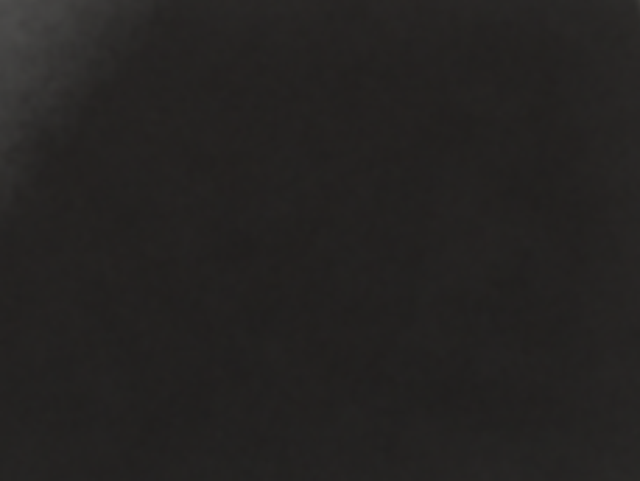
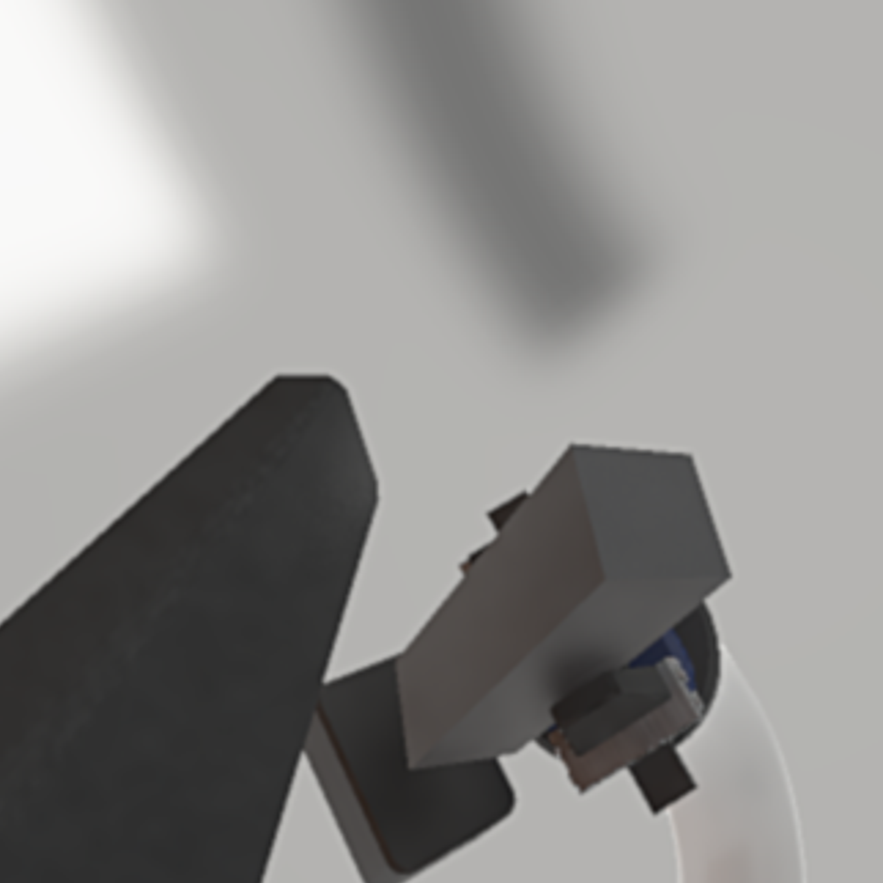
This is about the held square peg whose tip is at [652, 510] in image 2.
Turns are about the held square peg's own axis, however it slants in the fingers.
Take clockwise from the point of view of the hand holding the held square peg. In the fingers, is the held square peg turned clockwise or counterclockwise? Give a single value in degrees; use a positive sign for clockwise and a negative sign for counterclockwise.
-18
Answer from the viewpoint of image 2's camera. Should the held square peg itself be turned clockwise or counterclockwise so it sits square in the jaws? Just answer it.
counterclockwise
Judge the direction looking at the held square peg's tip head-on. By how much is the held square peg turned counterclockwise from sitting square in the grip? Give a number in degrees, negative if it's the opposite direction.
-18
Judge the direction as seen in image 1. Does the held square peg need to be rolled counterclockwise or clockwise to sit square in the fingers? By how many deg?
clockwise, 18°
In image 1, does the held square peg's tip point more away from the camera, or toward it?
away
